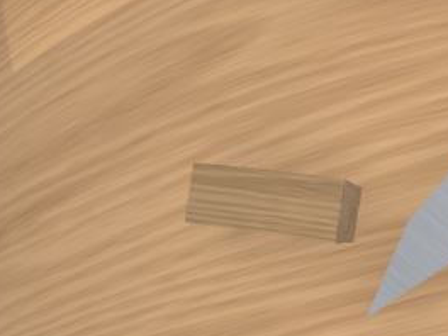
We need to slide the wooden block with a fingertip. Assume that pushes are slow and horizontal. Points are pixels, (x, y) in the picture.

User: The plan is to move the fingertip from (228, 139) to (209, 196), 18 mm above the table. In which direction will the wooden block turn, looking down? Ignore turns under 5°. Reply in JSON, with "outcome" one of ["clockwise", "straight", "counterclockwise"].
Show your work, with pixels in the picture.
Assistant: In the picture, it goes mostly down.
The center of mass is at (275, 203).
The push's line passes left of the center of mass.
Pushing down, left of the center of mass, turns it counterclockwise.
Answer: {"outcome": "counterclockwise"}
